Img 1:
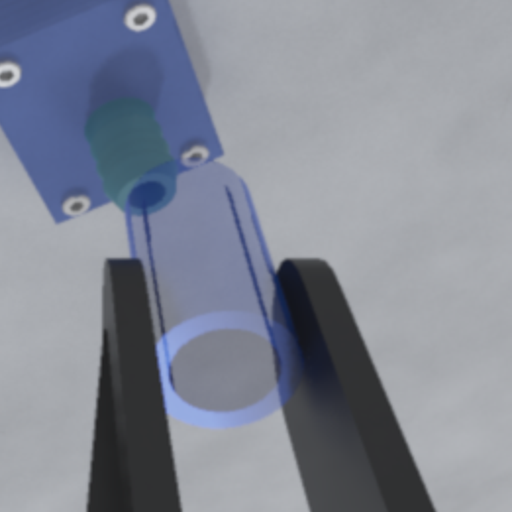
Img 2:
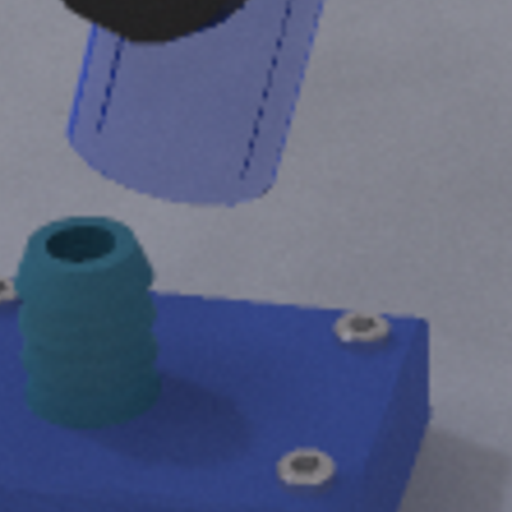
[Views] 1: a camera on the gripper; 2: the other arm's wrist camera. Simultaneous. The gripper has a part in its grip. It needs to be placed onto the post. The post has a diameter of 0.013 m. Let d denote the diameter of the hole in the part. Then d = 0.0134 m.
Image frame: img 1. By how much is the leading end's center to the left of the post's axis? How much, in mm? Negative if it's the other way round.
-5.0
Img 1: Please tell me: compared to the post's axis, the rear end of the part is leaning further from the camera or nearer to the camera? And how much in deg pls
nearer, 15 degrees
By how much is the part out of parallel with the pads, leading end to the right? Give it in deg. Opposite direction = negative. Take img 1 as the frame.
0
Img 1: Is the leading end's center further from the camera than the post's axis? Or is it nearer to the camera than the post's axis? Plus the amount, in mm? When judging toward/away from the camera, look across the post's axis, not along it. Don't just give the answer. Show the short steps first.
Img 1: leading end at [188, 209], post at [147, 195]
Img 2: leading end at [170, 154], post at [81, 243]
Let g be the gap along the axis, d the offset away from img 1's camera, and s the offset to the right in img 1
s ≈ 5.0 mm
In img 1 it looks 3.9 mm out along the axis: 0.8 g + 0.61 d - 0.01 s = 3.9
In img 2 it looks 8.4 mm across the axis (right is positive): -0.94 d - 0.35 s = 8.4
Solving: g = 13.2 mm, d = -10.8 mm
Answer: nearer, 10.8 mm
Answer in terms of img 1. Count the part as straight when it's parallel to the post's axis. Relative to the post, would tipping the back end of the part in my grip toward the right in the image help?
Yes
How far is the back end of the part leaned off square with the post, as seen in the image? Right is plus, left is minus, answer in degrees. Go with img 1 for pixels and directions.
-7°
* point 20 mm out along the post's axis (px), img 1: [187, 300]
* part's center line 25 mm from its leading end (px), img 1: [218, 343]
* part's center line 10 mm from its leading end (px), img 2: [197, 51]
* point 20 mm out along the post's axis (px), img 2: [65, 49]
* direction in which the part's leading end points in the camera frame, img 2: [-0.21, 0.86, 0.45]
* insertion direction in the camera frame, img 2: [0.07, 0.86, 0.50]
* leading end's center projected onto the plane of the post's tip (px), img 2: [179, 284]
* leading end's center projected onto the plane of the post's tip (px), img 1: [159, 142]
